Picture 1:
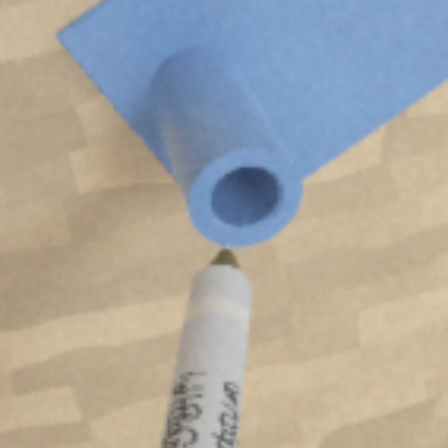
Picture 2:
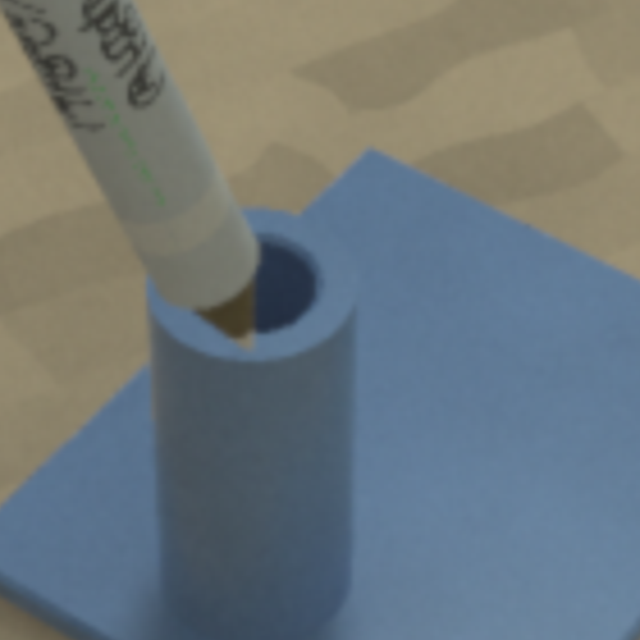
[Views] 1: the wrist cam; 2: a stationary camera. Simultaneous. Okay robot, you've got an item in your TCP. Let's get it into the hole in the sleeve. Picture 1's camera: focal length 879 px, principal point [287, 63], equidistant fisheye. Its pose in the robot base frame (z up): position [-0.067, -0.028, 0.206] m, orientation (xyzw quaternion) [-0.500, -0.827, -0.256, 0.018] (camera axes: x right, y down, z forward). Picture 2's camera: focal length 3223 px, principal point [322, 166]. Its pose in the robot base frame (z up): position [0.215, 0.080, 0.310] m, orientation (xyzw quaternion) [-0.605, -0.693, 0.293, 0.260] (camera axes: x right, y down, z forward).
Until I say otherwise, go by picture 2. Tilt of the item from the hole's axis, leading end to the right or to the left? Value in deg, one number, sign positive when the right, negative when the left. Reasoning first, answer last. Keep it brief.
Leading end at [249, 346]
30 mm back along its center line: [146, 152]
If it were straight, that would be at [245, 121]
The difference has a component of 99.8 px to the left
At about 10.98 px/mm, that's 99.8 / 10.98 = 9.1 mm
Its tail end leans asin(9.1 / 30) = 18° that way, so its leading end points to the right
Answer: 18
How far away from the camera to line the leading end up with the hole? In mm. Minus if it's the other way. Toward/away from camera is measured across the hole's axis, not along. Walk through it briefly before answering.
Picture 2: leading end at [249, 346], hole at [252, 282]
Picture 1: leading end at [227, 246], hole at [246, 199]
Let g be the gap along the axis, d the offset away from picture 2's camera, and s the offset to the right in picture 2
s ≈ -0.4 mm
In picture 2 it looks -6.2 mm out along the axis: 0.7 g + 0.72 d = -6.2
In picture 1 it looks 6.5 mm out along the axis: 0.59 g - 0.61 d + 0.53 s = 6.5
Solving: g = 1.2 mm, d = -9.8 mm
Answer: 9.8
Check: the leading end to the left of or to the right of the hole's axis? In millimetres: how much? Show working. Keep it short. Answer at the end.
Leading end at [249, 346], hole at [252, 282]
Gap along the axis ≈ 1.2 mm
Pushed straight in, it lands at [249, 354]
Its miss has a component of 3.8 px to the left
Scale that way ≈ 10.1 px/mm
Offset = 3.8 / 10.1 = 0.4 mm
Answer: Left, 0.4 mm
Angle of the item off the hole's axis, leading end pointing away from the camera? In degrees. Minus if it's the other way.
5
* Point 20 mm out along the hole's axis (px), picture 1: [277, 265]
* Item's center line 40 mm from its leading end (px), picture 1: [205, 398]
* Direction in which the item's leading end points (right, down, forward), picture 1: [0.03, -0.38, 0.92]
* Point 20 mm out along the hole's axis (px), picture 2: [250, 137]
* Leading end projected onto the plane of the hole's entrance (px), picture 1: [226, 242]
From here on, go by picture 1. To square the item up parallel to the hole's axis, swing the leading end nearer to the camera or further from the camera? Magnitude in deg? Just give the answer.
Nearer, 8°
